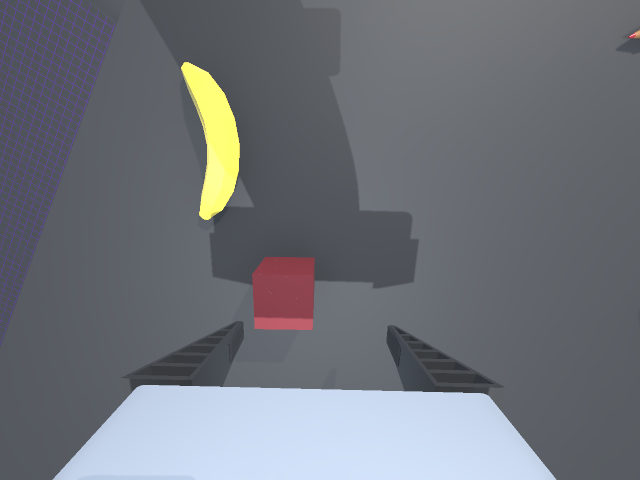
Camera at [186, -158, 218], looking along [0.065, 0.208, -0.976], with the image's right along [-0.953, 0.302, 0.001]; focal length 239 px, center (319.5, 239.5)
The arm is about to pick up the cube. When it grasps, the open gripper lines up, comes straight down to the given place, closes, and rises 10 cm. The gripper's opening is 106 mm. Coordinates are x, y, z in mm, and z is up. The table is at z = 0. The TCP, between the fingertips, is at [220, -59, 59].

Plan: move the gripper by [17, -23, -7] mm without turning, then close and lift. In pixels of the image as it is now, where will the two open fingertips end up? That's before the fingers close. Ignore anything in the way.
[214, 304] and [355, 308]

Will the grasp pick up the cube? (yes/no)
no

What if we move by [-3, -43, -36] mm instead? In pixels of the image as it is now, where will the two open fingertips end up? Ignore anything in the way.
[241, 260] and [365, 263]

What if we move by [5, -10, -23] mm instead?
[241, 304] and [370, 308]
